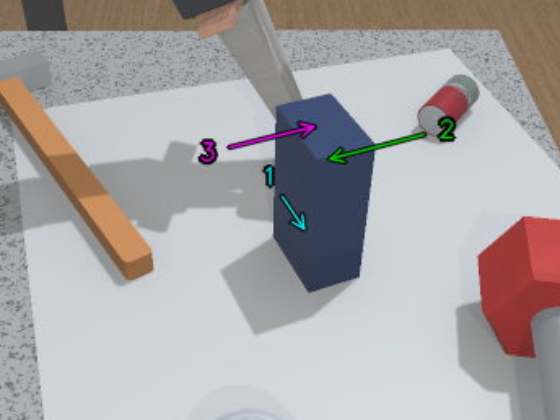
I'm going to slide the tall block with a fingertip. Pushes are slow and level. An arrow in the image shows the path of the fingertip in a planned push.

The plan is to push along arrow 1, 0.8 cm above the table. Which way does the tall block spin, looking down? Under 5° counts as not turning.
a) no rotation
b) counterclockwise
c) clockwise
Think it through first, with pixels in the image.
The push goes from (282, 196) to (304, 228).
In the image, it goes mostly down.
The center of mass is at (319, 195). Projected to the push's height, it's at (315, 246).
The push's line passes through the center of mass.
Pushing down, through the center of mass, slides it with almost no turn.
Answer: a
